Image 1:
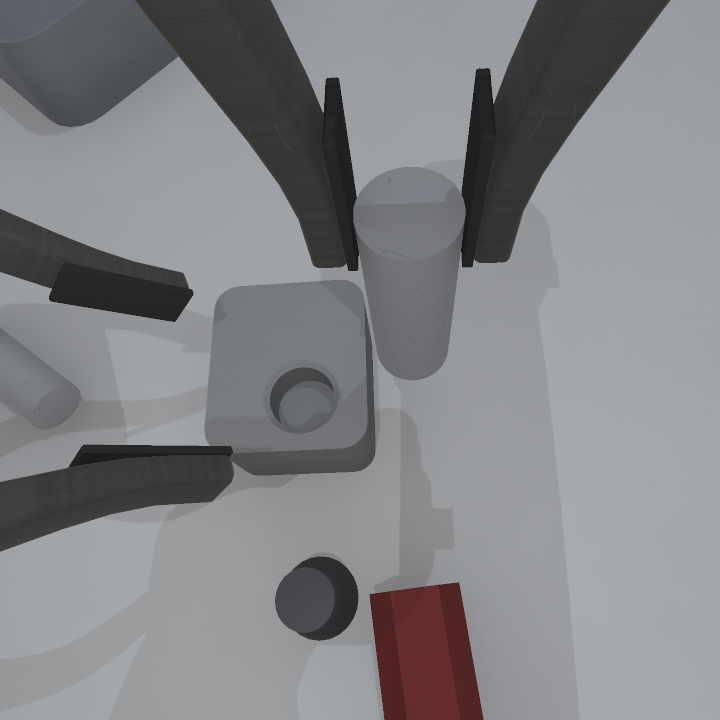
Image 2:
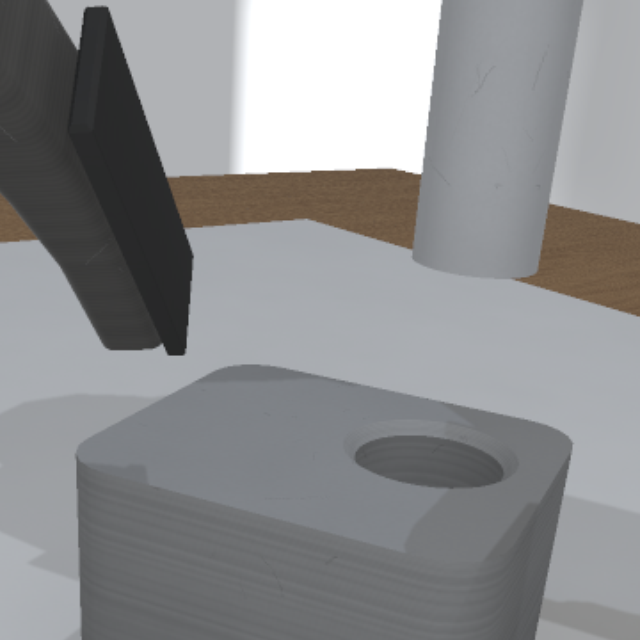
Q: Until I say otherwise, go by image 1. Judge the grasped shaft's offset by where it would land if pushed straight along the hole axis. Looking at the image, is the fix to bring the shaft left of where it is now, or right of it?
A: The fix is to bring it left.

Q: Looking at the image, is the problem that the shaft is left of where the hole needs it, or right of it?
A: It's right of it.
